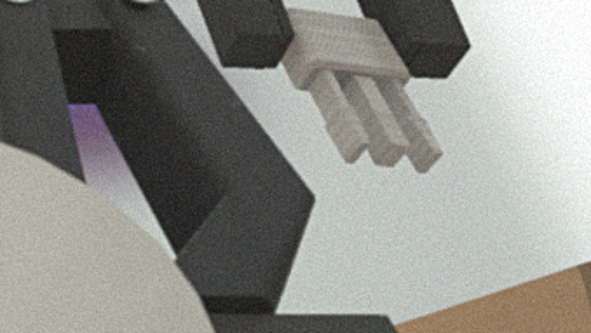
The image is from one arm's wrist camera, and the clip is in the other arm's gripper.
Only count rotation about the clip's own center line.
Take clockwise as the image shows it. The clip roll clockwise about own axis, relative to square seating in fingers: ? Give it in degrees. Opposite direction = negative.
9.6
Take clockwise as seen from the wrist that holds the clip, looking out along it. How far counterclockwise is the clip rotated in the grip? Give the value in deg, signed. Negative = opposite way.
9.6
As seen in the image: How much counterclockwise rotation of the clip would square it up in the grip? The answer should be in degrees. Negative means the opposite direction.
9.6
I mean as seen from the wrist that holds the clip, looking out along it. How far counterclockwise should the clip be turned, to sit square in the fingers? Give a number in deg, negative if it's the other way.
-9.6
